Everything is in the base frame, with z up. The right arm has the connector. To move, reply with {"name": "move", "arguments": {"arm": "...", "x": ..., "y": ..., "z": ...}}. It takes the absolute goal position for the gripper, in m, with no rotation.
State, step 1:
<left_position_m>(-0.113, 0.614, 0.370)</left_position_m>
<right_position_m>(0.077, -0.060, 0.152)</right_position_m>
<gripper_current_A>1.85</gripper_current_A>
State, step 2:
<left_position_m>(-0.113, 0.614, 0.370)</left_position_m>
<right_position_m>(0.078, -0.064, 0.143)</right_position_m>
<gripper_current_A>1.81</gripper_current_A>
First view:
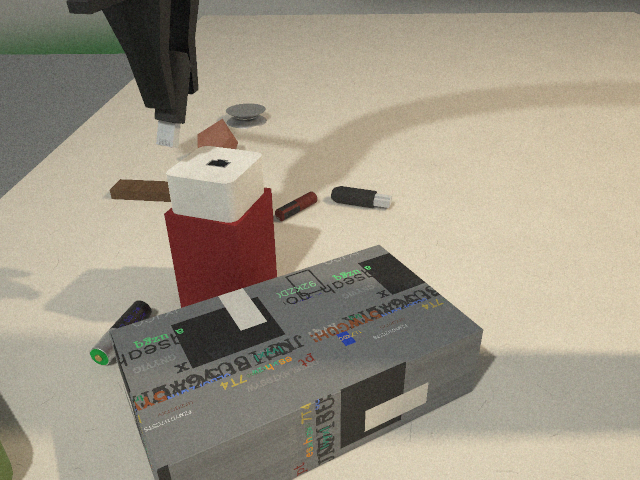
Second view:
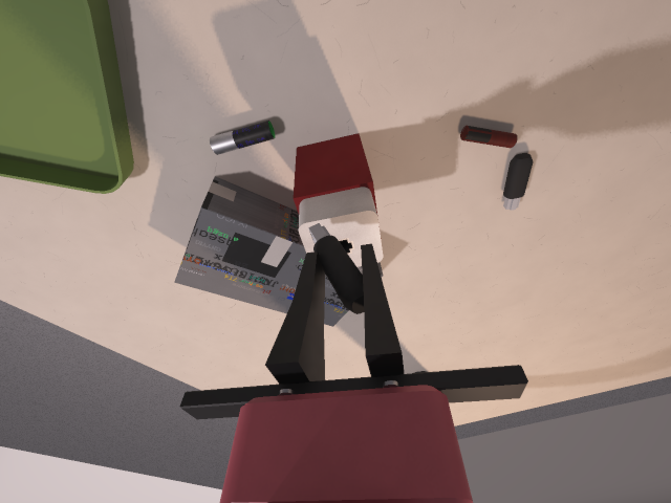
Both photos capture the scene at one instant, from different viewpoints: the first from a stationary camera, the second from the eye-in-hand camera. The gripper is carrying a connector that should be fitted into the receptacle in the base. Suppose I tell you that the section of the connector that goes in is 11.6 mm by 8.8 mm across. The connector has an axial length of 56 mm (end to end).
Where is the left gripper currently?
(-0.113, 0.614, 0.370)

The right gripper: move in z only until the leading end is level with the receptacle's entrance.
{"name": "move", "arguments": {"arm": "right", "x": 0.078, "y": -0.064, "z": 0.130}}

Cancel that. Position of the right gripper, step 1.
(0.077, -0.060, 0.152)
